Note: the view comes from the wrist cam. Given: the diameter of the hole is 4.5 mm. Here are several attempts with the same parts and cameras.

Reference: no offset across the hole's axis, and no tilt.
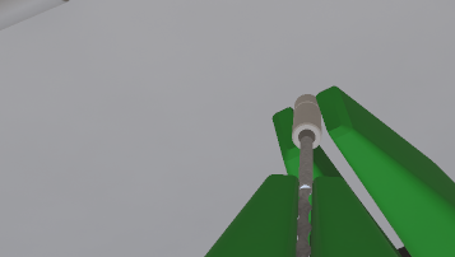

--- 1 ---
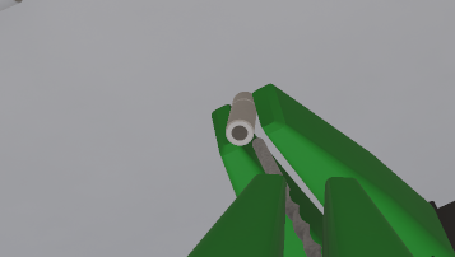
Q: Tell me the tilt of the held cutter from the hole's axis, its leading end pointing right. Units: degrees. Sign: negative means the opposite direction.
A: -14

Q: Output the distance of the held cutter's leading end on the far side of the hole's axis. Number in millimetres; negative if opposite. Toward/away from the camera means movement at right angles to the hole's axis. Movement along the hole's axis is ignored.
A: -3.2

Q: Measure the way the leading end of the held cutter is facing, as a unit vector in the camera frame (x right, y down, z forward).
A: [-0.25, -0.26, 0.93]

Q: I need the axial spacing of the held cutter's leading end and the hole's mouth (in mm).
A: 12.0

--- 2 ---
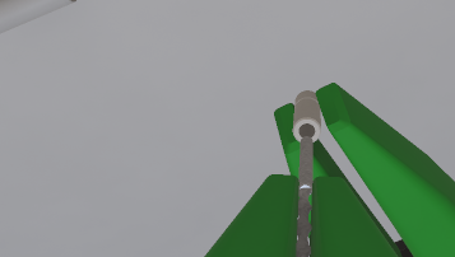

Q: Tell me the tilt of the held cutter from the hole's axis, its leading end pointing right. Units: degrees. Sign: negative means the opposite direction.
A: 0

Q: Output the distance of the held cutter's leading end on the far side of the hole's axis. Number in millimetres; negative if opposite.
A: -1.7

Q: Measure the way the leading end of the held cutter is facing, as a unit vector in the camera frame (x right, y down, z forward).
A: [0.02, -0.27, 0.96]

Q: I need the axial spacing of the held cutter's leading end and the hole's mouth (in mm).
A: 11.1

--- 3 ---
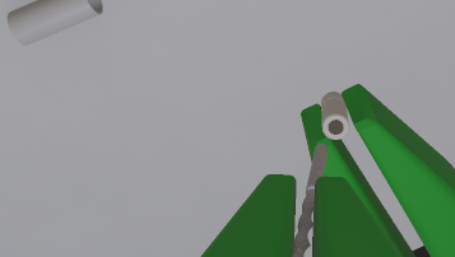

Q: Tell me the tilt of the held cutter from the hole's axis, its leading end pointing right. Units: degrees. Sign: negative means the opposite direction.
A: 5

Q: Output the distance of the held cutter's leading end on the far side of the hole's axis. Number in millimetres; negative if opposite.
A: -0.9

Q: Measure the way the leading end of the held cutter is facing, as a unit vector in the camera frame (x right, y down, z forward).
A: [0.10, -0.21, 0.97]

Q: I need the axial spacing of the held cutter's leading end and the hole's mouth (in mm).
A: 18.6

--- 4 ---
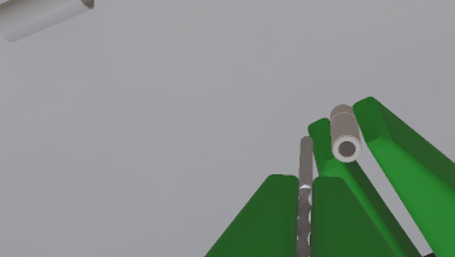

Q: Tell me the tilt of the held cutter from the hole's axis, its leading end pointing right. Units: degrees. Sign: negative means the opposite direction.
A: 0

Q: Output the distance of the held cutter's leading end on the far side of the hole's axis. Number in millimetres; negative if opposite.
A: -3.1

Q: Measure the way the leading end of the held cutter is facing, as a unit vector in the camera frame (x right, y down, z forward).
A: [0.02, -0.27, 0.96]

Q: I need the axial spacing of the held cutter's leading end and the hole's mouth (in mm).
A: 1.1

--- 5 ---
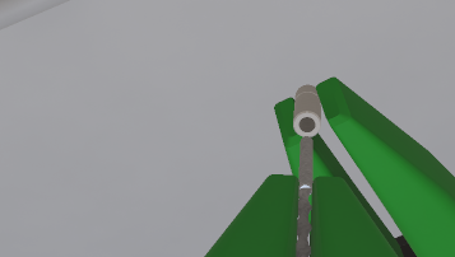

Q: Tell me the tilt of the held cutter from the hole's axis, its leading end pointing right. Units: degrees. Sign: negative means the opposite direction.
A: 0

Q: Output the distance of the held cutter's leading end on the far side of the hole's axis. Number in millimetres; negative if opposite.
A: -0.2

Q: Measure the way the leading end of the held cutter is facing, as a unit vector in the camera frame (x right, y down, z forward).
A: [0.02, -0.27, 0.96]

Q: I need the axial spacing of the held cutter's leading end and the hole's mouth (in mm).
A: 11.9

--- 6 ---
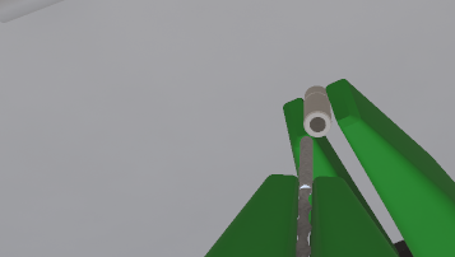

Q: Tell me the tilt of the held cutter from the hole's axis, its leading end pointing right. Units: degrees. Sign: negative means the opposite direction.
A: 0

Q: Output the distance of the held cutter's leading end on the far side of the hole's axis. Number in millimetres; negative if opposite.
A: -0.3

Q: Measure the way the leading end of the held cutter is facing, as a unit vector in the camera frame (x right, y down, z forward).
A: [0.02, -0.27, 0.96]

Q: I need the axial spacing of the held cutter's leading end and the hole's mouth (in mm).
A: 12.7

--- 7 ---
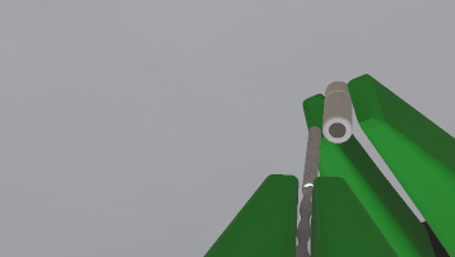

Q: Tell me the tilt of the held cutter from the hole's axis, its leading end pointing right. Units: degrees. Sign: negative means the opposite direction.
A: 0

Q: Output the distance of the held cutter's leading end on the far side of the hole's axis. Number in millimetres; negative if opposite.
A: -0.1

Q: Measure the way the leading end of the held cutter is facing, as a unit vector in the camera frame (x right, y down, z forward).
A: [0.07, -0.36, 0.93]

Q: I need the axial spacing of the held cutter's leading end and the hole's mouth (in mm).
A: 1.6
